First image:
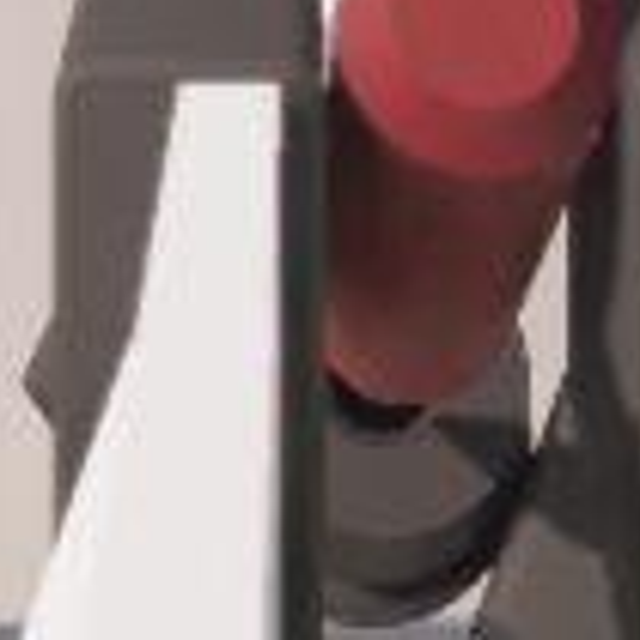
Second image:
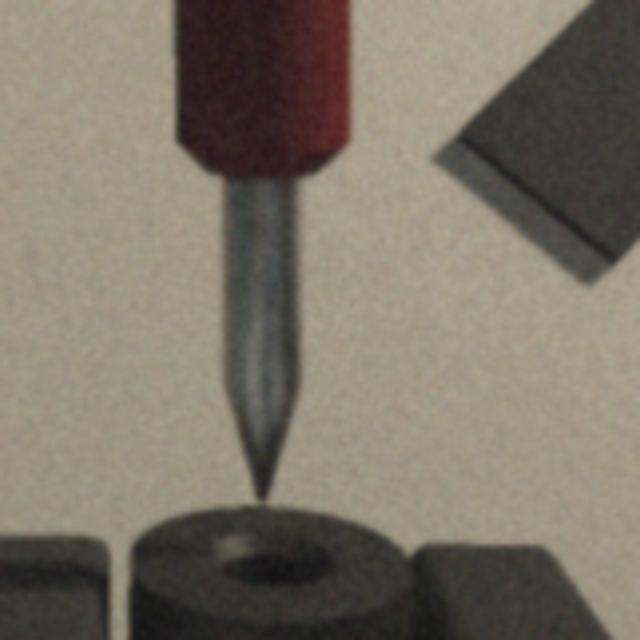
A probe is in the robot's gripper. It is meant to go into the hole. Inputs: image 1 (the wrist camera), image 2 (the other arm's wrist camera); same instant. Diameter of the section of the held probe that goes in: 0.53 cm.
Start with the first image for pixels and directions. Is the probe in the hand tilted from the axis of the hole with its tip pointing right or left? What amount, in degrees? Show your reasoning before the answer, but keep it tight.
Tip at (383, 384)
50 mm back along its center line: (448, 147)
If it were straight, that would be at (428, 121)
The difference has a component of 18.0 px right
At about 22.51 px/mm, that's 18.0 / 22.51 = 0.8 mm
Its back end leans asin(0.8 / 50) = 1° that way, so its tip points left
Answer: 1° left
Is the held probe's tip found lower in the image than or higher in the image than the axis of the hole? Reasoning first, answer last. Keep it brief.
Tip at (383, 384), hole at (382, 373)
Gap along the axis ≈ 3.4 mm
Pushed straight in, it lands at (381, 397)
Its miss has a component of 24.4 px toward the bottom of the picture
Scale that way ≈ 17.47 px/mm
Offset = 24.4 / 17.47 = 1.4 mm
Answer: Lower
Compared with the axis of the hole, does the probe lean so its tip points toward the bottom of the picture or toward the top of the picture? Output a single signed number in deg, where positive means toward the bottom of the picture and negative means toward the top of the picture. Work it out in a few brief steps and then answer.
Tip at (383, 384)
50 mm back along its center line: (448, 147)
If it were straight, that would be at (428, 121)
The difference has a component of 26.0 px toward the bottom of the picture
At about 22.75 px/mm, that's 26.0 / 22.75 = 1.1 mm
Its back end leans asin(1.1 / 50) = 1° that way, so its tip points toward the top of the picture
Answer: -1
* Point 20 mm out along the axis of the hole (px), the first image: (397, 286)
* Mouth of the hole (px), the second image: (269, 559)
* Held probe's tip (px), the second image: (262, 500)
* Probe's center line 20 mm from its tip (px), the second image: (262, 196)
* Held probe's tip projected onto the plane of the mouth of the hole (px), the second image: (261, 550)
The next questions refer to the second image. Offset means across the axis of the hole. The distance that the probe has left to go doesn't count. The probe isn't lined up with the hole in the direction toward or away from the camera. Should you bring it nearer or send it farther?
Nearer
